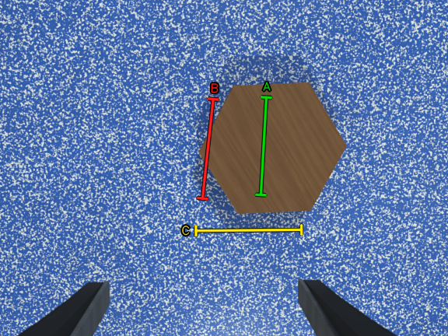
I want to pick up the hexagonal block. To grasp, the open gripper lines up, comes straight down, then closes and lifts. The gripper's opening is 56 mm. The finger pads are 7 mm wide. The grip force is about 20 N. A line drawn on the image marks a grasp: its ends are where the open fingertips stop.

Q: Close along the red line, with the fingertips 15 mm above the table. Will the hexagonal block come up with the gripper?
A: No
